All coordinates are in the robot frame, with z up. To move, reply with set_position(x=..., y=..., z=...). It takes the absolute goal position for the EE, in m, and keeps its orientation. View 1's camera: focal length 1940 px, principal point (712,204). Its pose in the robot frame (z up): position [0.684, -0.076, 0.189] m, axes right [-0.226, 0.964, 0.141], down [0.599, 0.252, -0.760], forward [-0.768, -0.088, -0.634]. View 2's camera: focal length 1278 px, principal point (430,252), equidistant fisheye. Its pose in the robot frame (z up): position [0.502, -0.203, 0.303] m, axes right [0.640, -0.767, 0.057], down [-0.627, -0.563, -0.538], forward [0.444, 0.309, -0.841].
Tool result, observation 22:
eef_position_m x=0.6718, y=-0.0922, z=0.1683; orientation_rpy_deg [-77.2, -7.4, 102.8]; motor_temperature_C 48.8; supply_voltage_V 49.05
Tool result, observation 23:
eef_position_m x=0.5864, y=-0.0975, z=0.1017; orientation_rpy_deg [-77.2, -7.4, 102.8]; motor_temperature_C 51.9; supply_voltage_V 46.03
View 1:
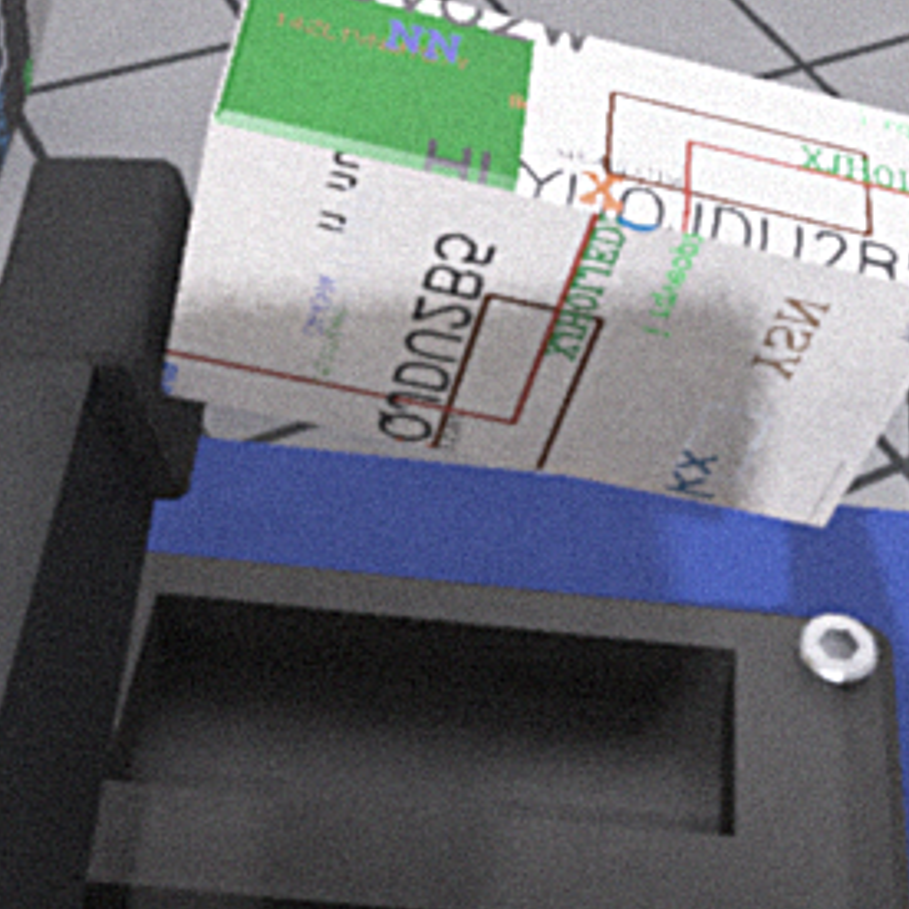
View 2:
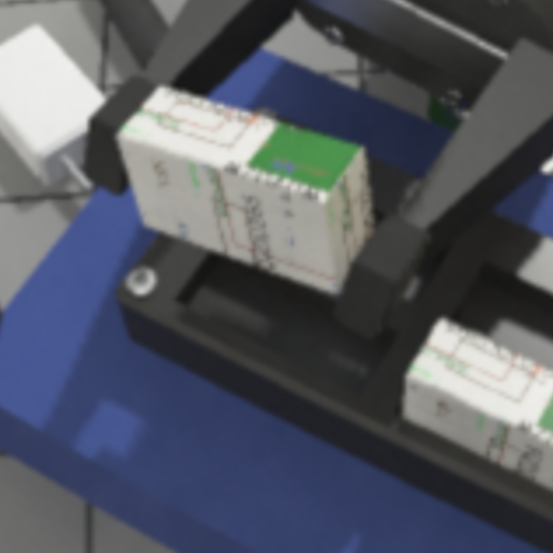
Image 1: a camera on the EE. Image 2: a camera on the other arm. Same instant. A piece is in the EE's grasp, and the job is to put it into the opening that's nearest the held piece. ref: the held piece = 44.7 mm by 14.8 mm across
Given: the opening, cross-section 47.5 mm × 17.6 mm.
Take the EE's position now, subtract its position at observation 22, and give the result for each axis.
x=-0.0854, y=-0.0053, z=-0.0666
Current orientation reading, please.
[-77.2, -7.4, 102.8]
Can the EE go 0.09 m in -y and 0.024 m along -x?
set_position(x=0.5624, y=-0.1875, z=0.1017)
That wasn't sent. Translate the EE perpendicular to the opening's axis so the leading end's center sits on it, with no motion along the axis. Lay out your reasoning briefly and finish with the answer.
Now at x=0.5864, y=-0.0975, z=0.1017
Move by x=0.0036, y=-0.0023, z=0.0000
x: 0.5864 + 0.0036 = 0.5900
y: -0.0975 - 0.0023 = -0.0998
z: 0.1017 + 0.0000 = 0.1017
Final answer: set_position(x=0.5900, y=-0.0998, z=0.1017)
